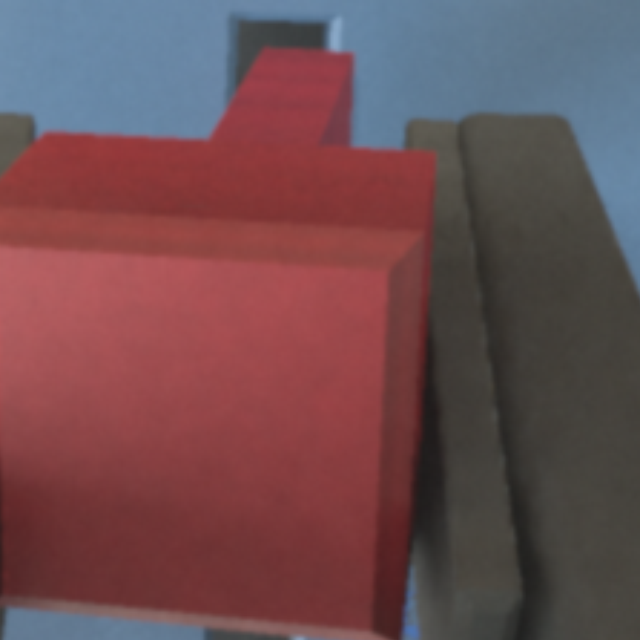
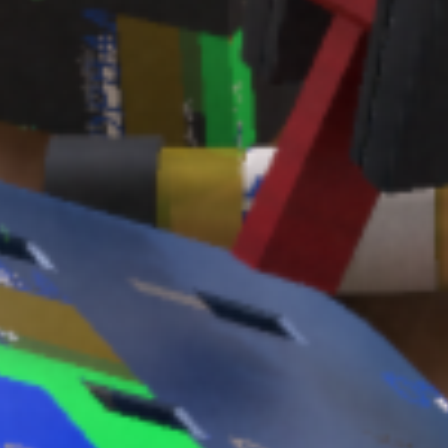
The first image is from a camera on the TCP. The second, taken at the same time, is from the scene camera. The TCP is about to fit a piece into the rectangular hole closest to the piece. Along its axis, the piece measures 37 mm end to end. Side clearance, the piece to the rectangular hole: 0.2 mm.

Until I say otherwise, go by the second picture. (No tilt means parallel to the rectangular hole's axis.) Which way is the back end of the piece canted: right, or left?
It's canted left.
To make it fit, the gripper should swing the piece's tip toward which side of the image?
Left
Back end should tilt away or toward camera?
toward
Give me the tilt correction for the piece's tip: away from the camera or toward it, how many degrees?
Away from the camera, 7°
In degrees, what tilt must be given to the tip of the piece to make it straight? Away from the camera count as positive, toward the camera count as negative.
+7°
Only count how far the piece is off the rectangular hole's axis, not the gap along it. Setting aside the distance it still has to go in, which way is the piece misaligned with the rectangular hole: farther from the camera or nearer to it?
Nearer
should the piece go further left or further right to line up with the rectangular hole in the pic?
further left
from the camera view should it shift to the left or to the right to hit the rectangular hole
to the left
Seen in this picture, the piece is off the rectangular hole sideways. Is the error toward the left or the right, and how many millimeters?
Toward the right, 0.7 mm
